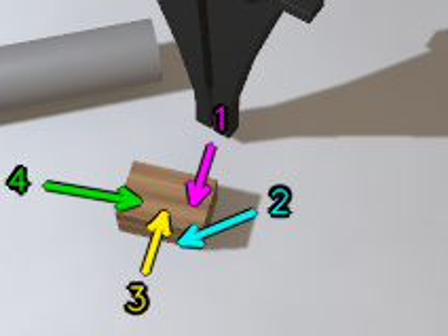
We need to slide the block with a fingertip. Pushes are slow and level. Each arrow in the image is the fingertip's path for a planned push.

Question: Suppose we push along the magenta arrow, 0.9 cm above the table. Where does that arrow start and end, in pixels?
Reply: From (211, 146) to (193, 202)

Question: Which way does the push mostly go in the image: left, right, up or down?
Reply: down

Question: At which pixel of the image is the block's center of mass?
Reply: (167, 205)

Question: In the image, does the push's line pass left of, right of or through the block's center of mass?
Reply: Right of it

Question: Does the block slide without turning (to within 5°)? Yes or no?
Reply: No
